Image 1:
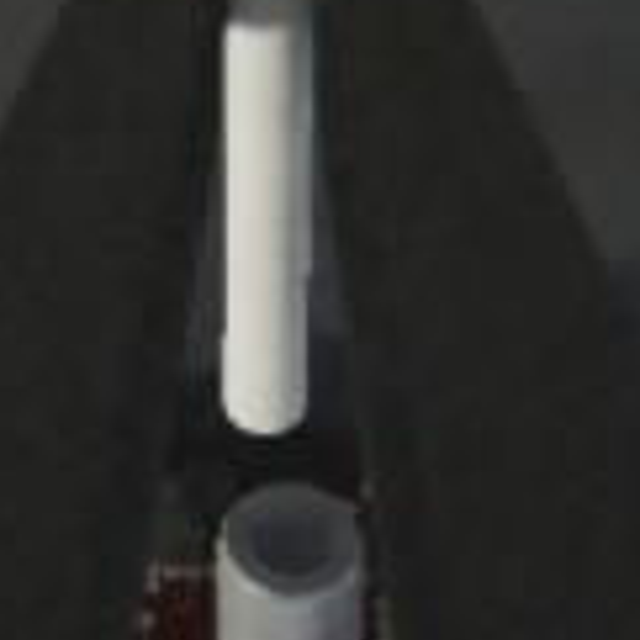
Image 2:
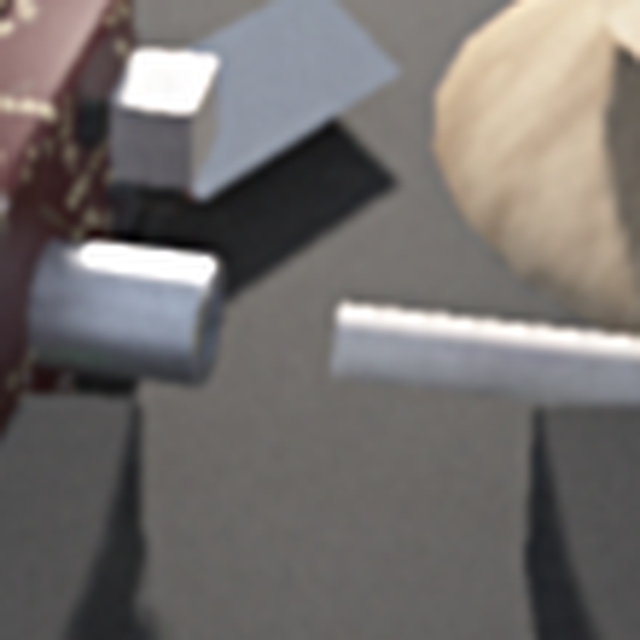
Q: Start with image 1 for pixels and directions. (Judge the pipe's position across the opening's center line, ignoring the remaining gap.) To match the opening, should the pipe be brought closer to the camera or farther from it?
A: Closer
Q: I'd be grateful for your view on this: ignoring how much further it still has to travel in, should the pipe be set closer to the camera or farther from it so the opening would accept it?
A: closer
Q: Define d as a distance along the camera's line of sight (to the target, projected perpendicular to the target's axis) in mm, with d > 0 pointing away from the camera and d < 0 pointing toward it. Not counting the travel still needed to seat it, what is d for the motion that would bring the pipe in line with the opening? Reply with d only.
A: -1.9
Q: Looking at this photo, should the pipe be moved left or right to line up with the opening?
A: It should be moved right.
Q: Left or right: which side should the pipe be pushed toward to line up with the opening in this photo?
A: right
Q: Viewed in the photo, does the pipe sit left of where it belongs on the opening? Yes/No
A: Yes
